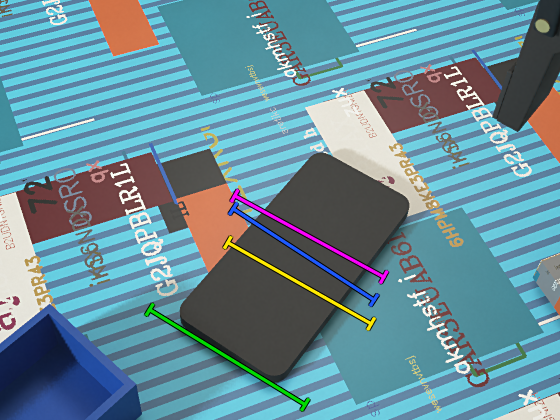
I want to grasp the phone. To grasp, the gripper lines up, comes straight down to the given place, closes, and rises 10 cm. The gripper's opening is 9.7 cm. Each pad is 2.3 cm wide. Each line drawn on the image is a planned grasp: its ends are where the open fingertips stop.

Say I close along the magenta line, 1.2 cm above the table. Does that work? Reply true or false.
false
